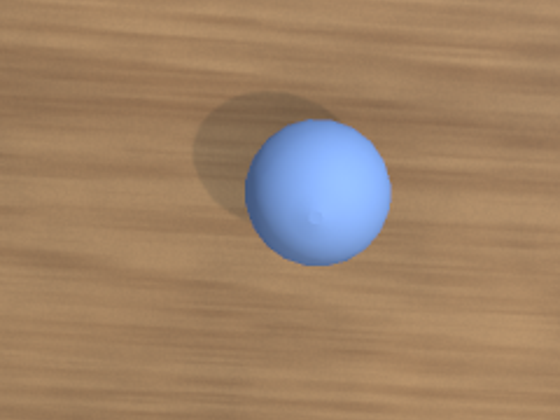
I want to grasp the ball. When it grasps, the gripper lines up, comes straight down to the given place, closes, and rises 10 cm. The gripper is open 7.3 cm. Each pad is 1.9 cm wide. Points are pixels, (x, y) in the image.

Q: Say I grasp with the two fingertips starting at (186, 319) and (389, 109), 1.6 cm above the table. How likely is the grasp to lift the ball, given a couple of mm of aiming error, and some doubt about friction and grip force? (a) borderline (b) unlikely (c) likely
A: c
